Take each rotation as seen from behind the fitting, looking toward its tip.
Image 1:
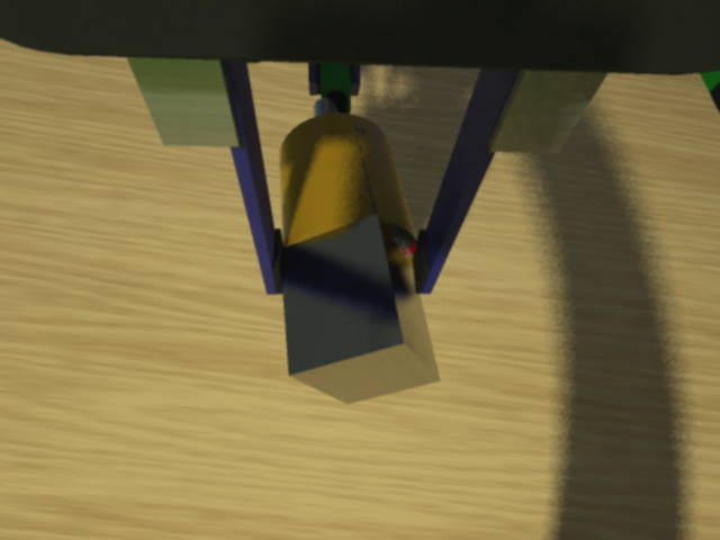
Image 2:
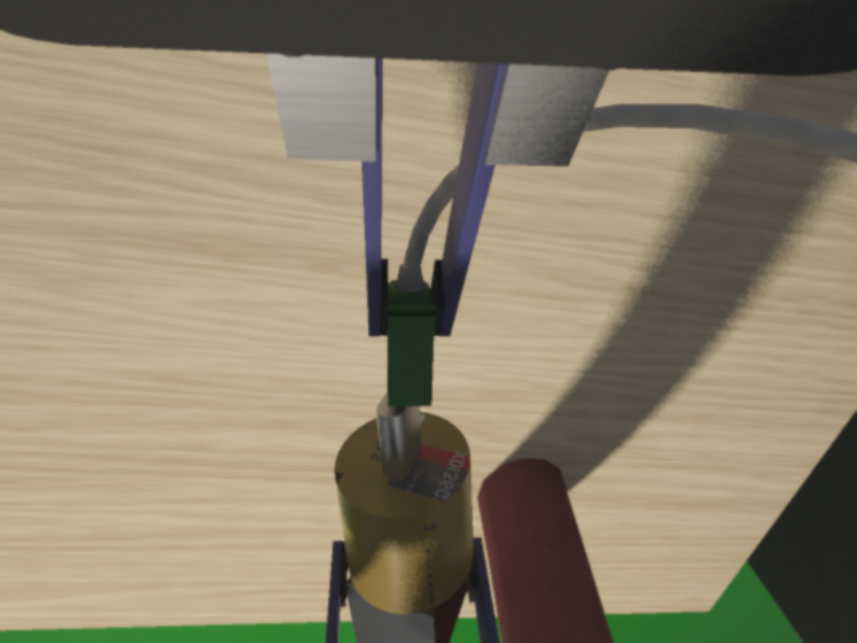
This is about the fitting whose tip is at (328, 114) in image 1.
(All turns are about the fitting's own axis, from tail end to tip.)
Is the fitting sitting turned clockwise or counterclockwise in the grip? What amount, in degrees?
25.4 degrees counterclockwise
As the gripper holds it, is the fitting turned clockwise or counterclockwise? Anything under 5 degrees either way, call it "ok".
counterclockwise
